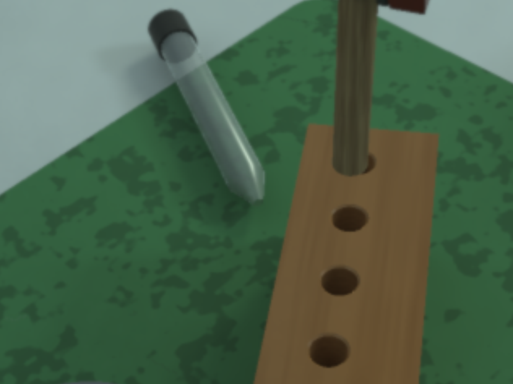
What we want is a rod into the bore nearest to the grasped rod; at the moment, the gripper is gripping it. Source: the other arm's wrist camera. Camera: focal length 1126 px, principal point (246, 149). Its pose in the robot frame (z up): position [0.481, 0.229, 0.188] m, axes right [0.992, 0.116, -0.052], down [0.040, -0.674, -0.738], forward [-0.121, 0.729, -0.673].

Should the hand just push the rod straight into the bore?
No. Swing the rod's tail end 3° away from the viewer, pivoting on its tip. Move the rod 1.6 mm to the left and 5.1 mm toward the viewer. Then guide it straight in.

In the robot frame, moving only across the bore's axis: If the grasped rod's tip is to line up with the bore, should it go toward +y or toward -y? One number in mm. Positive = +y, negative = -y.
-5.2

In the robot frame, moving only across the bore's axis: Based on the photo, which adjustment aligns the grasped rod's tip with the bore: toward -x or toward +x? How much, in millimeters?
-x, 1.4 mm

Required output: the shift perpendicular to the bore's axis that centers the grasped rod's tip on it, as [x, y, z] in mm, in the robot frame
[-1.4, -5.2, 0.0]

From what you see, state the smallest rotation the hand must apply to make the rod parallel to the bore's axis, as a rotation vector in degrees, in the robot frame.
[-2, -2, 0]

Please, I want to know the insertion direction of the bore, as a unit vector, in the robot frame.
[0.00, 0.00, -1.00]

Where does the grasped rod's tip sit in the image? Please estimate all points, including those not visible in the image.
(349, 166)

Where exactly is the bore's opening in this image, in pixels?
(339, 280)

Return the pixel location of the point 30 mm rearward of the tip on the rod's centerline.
(357, 26)

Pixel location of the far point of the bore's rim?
(339, 266)

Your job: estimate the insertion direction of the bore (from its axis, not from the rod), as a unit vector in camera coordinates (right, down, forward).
[0.05, 0.74, 0.67]

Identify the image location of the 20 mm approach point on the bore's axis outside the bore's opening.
(339, 201)

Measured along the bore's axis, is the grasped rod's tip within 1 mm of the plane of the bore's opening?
no

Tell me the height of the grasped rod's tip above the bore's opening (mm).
23.3 mm

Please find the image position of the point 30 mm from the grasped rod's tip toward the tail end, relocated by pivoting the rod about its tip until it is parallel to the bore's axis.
(351, 21)

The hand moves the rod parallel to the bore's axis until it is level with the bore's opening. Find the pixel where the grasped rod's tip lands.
(348, 258)

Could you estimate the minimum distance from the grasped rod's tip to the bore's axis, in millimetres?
5.4 mm
